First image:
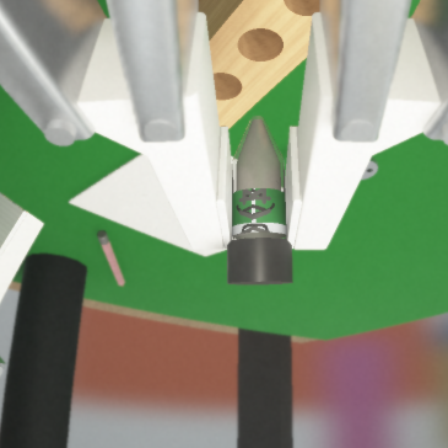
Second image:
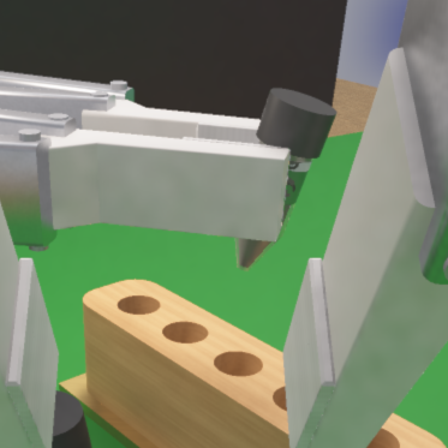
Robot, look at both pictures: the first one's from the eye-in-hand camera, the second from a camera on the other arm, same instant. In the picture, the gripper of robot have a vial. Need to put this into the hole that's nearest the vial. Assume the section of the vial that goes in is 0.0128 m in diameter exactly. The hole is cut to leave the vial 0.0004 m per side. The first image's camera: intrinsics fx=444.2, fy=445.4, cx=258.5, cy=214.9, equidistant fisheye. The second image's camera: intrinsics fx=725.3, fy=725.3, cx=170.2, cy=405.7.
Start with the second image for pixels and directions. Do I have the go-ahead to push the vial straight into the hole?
Not yet. Swing the vial's tail end 14 degrees left, pivoting on its tip. Shift the vial 1 mm right and 1 mm to the far side. Then push it straight in.
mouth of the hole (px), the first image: [260, 45]
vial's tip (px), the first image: [257, 118]
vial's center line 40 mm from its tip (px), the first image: [260, 277]
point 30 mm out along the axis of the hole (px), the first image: [260, 125]
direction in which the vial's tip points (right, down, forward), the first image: [-0.02, -0.98, 0.20]
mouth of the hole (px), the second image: [238, 363]
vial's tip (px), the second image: [243, 267]
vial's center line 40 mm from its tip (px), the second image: [301, 107]
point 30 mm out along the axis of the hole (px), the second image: [247, 260]
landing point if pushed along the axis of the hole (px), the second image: [234, 364]
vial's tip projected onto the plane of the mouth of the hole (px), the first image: [257, 43]
